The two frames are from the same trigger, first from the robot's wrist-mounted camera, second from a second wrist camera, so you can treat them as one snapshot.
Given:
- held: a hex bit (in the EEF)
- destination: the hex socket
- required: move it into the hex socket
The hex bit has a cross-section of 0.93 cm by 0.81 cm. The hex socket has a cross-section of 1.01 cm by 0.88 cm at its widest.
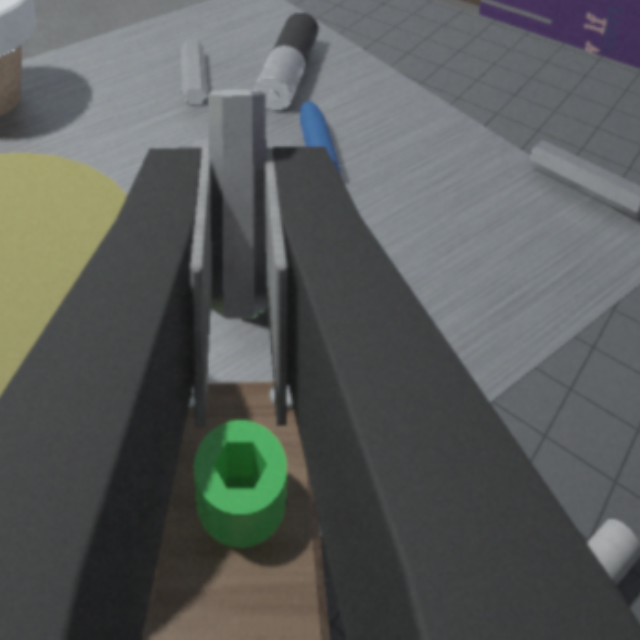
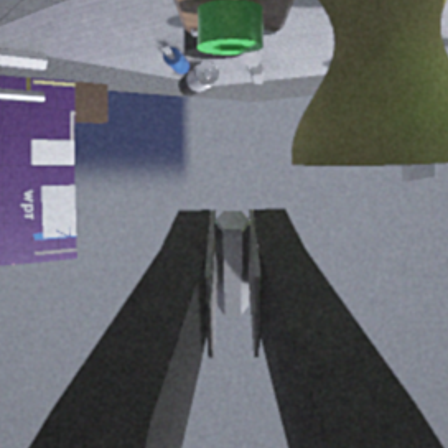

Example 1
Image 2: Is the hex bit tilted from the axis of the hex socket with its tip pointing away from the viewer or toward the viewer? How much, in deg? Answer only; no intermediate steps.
Toward, 32°
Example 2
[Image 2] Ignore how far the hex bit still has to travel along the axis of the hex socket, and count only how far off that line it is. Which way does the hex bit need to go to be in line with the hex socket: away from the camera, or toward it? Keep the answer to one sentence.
It needs to go away from the camera.
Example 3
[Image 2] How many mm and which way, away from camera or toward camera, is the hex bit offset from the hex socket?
2.8 mm toward the camera.
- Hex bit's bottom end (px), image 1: (238, 311)
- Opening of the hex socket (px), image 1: (240, 464)
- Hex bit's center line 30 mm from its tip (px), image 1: (237, 118)
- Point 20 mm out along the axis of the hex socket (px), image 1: (239, 394)
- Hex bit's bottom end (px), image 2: (232, 219)
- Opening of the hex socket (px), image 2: (230, 47)
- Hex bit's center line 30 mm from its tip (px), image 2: (232, 297)
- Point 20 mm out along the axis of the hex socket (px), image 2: (231, 124)
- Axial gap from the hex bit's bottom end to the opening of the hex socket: 44.1 mm
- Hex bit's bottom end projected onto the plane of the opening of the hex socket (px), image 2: (230, 45)
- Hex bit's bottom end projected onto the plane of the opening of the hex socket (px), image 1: (241, 480)
